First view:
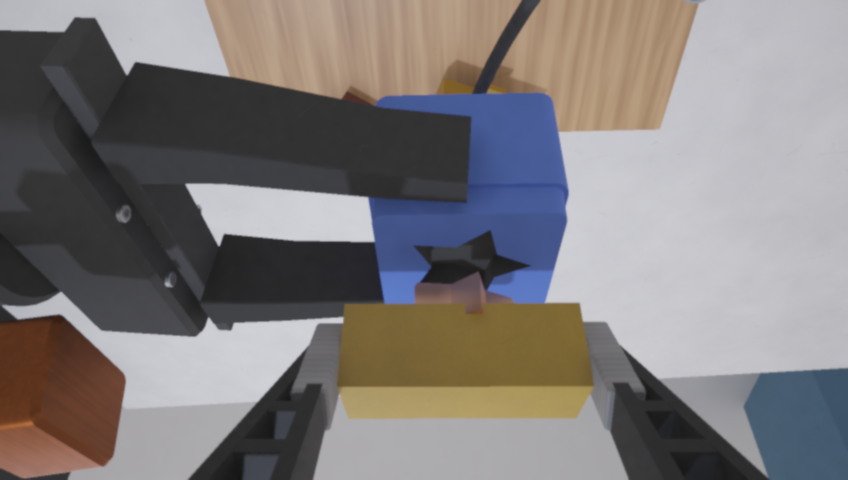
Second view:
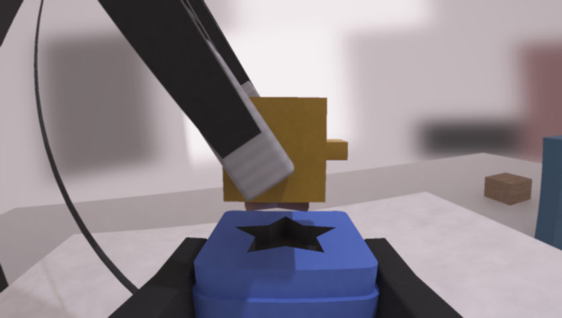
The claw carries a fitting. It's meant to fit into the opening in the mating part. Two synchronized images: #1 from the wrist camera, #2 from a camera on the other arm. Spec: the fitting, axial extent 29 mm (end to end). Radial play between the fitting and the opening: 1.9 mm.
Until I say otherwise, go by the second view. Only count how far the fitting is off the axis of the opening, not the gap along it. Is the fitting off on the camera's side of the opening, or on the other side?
the camera's side

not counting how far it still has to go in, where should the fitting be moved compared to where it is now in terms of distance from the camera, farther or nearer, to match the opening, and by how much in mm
farther, 2 mm

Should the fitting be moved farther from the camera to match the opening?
Yes

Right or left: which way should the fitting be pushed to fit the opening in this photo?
It should be pushed to the right.

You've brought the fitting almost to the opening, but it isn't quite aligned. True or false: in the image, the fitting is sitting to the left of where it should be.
True

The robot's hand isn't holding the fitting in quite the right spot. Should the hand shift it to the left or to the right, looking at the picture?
It should shift it to the right.
